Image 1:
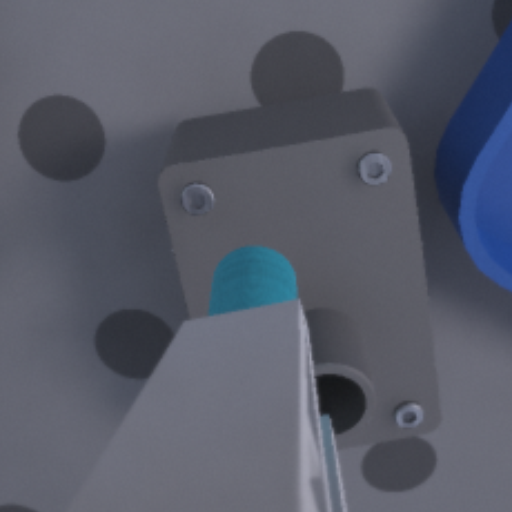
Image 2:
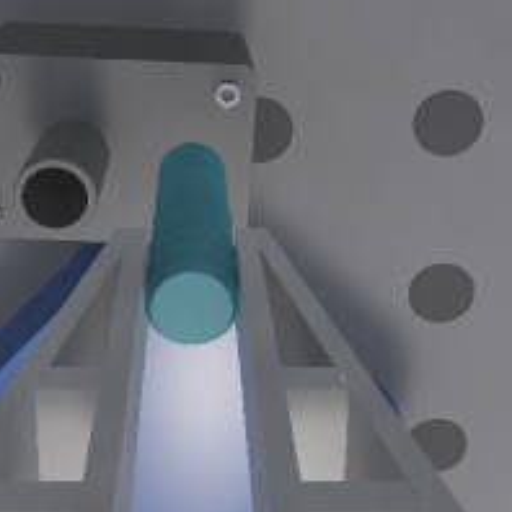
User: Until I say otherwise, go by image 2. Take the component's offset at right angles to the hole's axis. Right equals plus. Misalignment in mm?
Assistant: 20.8 mm

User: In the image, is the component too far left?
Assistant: No

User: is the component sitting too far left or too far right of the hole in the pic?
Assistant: too far right

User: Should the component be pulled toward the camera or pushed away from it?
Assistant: pushed

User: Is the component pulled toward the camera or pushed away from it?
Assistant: pulled
